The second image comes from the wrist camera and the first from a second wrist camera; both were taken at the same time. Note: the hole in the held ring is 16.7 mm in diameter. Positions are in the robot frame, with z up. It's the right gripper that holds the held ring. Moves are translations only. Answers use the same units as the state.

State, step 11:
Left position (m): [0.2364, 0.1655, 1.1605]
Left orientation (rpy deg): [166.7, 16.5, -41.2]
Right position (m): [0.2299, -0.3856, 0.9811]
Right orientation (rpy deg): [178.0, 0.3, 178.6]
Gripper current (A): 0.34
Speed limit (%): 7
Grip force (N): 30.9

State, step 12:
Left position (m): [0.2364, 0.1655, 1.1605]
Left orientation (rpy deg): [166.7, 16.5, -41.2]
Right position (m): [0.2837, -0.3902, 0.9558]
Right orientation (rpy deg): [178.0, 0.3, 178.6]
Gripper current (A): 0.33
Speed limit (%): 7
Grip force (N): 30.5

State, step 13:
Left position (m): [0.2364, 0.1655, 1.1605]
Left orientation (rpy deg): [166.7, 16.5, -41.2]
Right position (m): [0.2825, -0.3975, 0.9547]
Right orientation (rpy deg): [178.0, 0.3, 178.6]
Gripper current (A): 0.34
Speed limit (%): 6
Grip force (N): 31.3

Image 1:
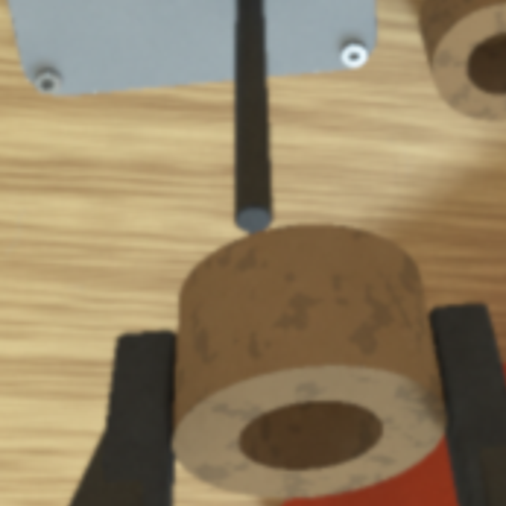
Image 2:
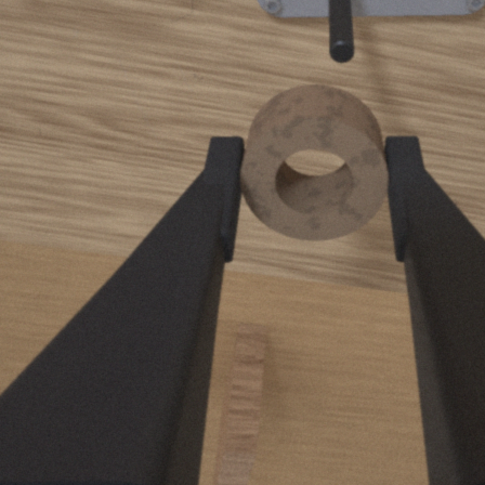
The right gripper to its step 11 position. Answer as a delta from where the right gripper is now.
[-0.0526, 0.0119, 0.0264]
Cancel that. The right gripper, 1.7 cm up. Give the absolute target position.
[0.2825, -0.3975, 0.9717]
